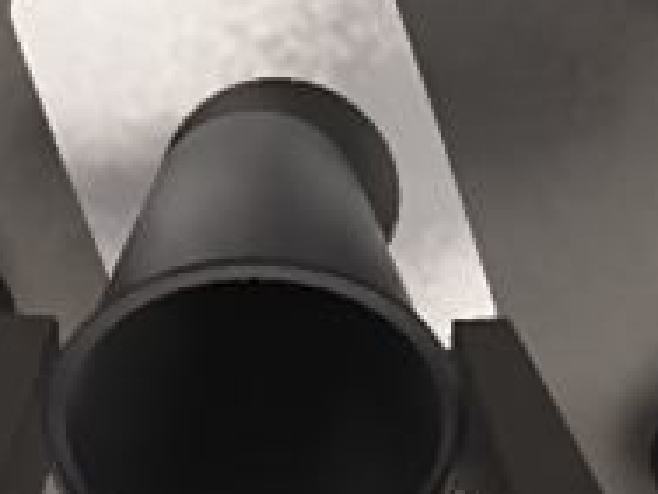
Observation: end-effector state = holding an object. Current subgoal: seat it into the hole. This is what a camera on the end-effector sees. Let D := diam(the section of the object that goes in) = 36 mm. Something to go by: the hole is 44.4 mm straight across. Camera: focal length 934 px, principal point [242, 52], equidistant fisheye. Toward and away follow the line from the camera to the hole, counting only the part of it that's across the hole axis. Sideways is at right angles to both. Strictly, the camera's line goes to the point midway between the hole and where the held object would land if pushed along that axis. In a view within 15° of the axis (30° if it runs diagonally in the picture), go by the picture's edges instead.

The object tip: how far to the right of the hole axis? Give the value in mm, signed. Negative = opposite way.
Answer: -3
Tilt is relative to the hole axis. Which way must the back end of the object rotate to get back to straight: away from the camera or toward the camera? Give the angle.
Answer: Toward the camera, 7°
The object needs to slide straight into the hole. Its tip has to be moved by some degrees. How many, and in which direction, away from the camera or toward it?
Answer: 7 degrees, away from the camera.
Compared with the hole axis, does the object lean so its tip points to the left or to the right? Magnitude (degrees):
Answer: left, 9 deg
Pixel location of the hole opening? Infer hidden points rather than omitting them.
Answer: [277, 198]
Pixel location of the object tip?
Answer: [256, 210]
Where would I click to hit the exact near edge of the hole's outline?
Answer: [322, 85]
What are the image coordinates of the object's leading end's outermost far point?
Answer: [220, 294]
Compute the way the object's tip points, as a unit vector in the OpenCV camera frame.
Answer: [0.02, -0.27, 0.96]
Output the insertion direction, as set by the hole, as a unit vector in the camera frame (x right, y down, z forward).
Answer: [0.13, -0.10, 0.99]
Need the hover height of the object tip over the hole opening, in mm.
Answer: 10 mm
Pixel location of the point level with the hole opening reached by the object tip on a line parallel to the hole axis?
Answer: [262, 195]
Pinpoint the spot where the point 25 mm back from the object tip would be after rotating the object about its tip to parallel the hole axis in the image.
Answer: [236, 256]
